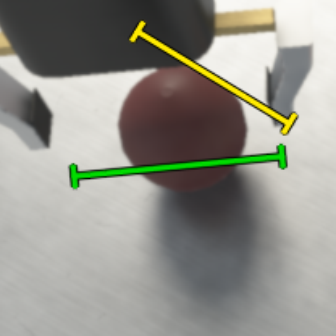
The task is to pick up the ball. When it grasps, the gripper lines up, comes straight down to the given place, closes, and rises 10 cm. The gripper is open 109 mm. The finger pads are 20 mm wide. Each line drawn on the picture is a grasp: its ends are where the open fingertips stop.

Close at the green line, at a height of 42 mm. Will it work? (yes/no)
no
